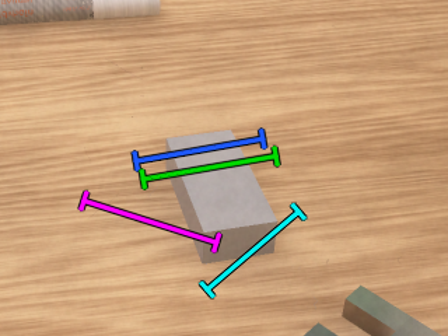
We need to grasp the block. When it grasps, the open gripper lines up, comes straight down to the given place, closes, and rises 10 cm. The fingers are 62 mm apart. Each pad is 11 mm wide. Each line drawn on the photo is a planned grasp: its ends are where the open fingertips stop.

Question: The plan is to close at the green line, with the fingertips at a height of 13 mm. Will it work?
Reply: Yes.
